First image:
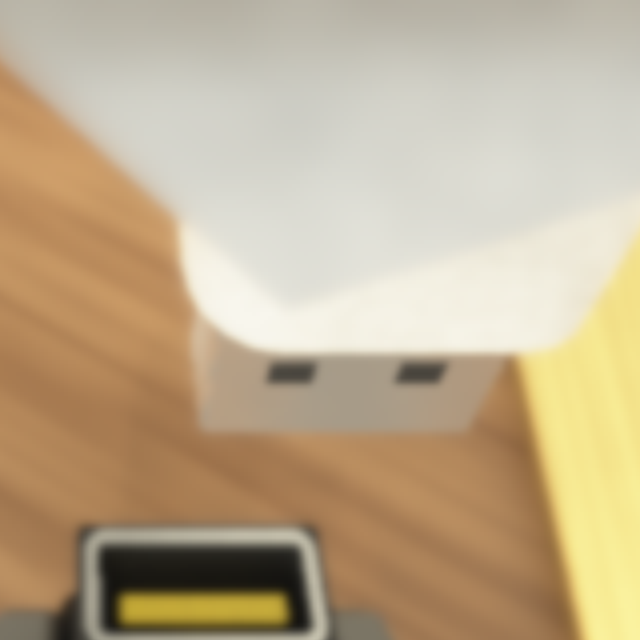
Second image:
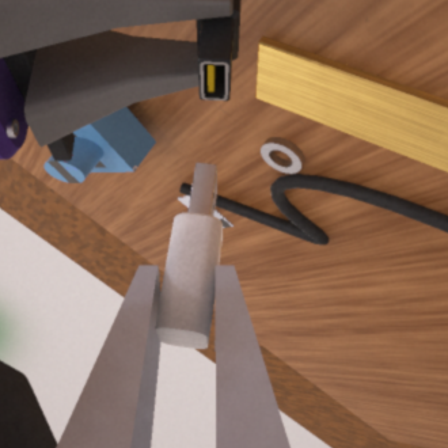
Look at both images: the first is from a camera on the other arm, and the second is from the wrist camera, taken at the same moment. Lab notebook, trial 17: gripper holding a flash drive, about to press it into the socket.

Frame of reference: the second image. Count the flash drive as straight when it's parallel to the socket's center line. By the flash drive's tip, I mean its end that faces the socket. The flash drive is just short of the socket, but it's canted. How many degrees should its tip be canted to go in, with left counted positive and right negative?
+3.8°
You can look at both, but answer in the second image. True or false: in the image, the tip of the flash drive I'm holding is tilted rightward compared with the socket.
True
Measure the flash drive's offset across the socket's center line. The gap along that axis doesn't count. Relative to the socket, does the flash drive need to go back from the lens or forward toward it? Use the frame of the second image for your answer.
Forward toward the lens, 4 mm.
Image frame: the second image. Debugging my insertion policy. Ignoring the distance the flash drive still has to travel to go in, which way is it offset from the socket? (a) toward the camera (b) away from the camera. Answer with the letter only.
b
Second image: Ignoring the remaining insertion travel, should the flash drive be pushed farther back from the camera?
No.
